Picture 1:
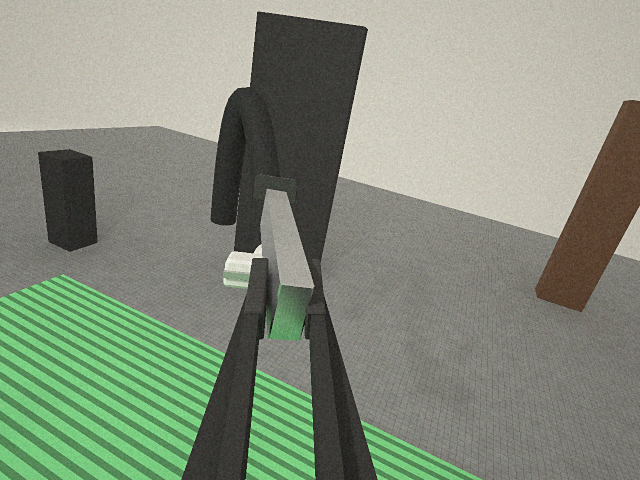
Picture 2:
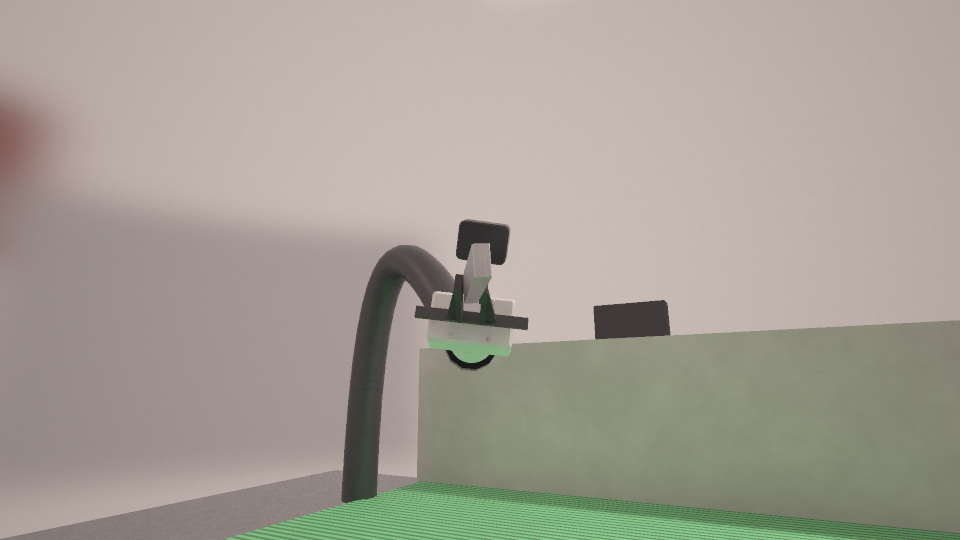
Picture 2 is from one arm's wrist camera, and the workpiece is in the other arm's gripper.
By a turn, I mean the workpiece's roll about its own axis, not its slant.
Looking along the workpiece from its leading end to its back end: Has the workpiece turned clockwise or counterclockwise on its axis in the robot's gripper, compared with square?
counterclockwise
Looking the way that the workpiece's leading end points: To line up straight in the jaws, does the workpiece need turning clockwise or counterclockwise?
counterclockwise
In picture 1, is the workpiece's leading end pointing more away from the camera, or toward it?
away
